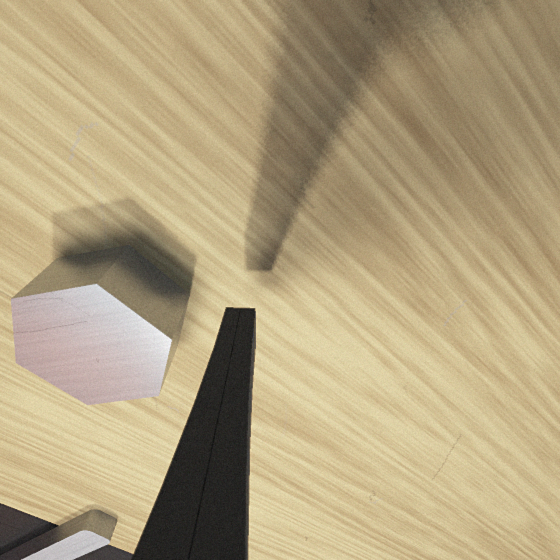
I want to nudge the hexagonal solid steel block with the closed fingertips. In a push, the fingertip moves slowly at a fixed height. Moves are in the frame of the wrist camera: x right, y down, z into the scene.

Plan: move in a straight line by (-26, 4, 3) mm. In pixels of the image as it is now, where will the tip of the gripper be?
(145, 334)

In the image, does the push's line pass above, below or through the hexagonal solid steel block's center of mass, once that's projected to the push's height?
Through it

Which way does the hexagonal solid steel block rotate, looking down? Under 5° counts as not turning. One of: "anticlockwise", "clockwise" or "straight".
straight

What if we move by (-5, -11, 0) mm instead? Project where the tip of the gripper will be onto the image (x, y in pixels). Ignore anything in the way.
(222, 279)
